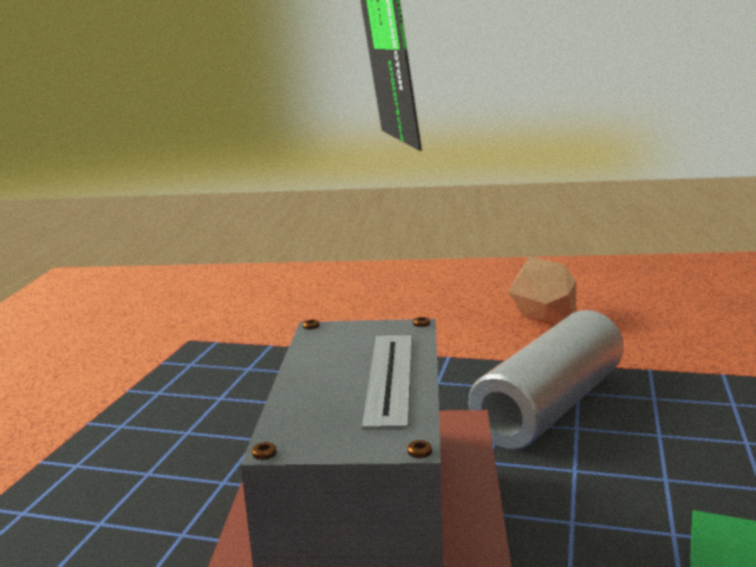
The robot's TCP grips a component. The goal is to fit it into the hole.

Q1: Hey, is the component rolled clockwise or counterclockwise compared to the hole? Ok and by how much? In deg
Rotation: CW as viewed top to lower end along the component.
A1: counterclockwise, 14 degrees
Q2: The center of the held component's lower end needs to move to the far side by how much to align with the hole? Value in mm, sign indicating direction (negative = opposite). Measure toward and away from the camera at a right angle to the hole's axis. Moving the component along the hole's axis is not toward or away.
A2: -11.1
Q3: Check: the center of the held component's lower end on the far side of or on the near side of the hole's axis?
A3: far side
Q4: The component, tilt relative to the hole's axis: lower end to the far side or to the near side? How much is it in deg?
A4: 0 degrees
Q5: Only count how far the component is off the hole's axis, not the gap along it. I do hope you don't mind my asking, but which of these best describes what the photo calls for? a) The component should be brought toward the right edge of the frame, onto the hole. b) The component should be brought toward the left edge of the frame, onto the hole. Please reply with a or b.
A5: b
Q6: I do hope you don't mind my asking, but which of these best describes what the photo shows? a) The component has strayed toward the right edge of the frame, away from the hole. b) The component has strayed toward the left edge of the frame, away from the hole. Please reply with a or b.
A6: a
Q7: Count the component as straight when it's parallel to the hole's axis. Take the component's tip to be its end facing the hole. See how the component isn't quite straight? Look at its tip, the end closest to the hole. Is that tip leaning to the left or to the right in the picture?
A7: Right
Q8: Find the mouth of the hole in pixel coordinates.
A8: [389, 375]
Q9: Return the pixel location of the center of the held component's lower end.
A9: [399, 140]
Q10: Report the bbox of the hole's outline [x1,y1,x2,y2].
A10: [382, 341, 395, 415]
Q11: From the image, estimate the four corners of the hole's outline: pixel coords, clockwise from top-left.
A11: [390, 341], [395, 341], [389, 415], [382, 415]
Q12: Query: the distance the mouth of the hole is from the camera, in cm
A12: 25.6 cm
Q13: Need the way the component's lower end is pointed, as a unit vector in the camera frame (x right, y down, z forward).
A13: [0.16, 0.93, 0.32]
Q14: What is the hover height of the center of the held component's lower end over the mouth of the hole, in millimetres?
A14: 74.1 mm
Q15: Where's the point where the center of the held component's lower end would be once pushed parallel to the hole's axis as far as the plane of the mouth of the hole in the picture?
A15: [408, 359]
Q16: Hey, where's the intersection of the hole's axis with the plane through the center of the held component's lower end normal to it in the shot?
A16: [378, 146]
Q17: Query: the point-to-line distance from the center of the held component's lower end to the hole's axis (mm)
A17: 12.9 mm
